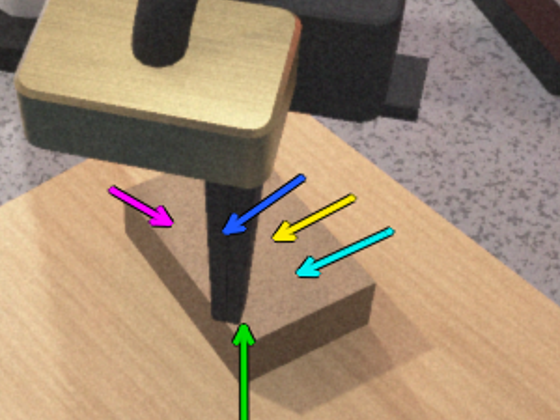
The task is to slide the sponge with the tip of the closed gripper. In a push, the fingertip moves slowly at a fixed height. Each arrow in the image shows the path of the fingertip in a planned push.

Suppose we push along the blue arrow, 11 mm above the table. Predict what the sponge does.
It slides, and turns counterclockwise by about 25° (seen from above).
